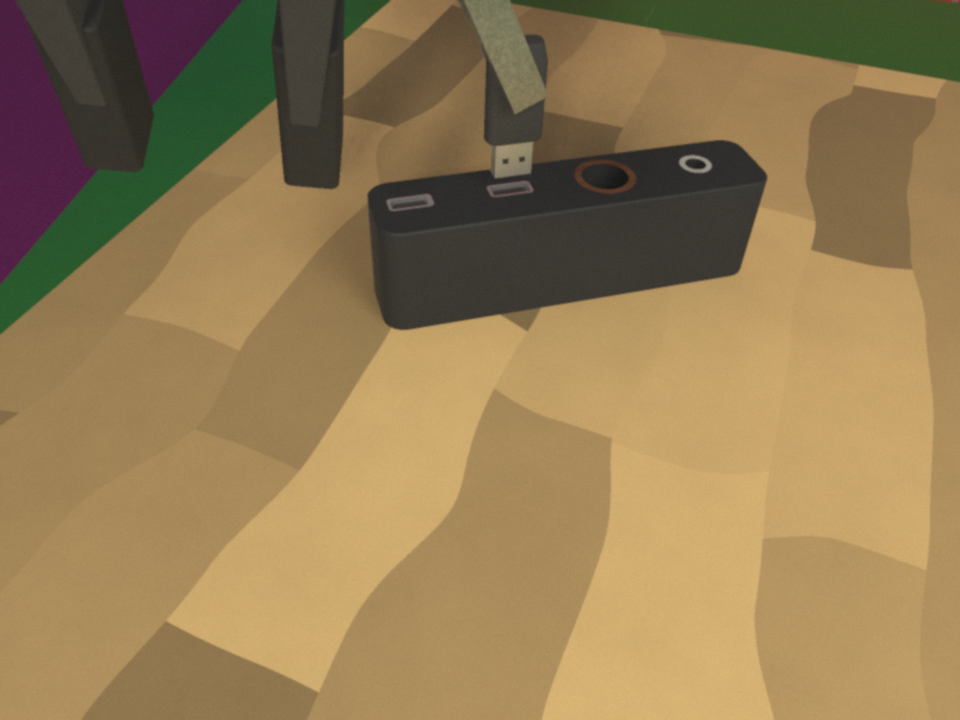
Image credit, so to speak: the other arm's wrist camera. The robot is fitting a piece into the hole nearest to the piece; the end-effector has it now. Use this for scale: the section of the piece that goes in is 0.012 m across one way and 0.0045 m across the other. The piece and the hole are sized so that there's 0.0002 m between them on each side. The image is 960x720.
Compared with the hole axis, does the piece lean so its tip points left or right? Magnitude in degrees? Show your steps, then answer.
Tip at [510, 172]
10 mm back along its center line: [512, 144]
If it were straight, that would be at [512, 144]
The difference has a component of 0.0 px left
At about 3.28 px/mm, that's 0.0 / 3.28 = 0.0 mm
Its rear end leans asin(0.0 / 10) = 0° that way
Final answer: 0°
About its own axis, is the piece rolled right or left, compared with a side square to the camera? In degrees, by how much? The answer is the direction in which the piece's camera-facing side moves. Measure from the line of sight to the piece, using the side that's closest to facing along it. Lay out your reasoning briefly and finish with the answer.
Across its tip, its midline runs from [492, 175] to [528, 170]
Square to the camera, that would run from [491, 171] to [529, 173]
So it's rolled about 19° right
Final answer: Right, 19°
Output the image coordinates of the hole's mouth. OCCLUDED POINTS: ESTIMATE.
[510, 189]
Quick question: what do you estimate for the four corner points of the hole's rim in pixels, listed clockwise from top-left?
[489, 187], [526, 182], [530, 190], [493, 195]
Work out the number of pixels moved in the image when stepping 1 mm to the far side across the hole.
1.7
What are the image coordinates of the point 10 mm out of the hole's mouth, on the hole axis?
[511, 161]
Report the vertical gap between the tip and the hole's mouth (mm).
6.0 mm
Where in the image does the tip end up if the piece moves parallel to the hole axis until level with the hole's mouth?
[509, 189]
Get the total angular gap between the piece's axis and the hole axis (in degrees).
0°
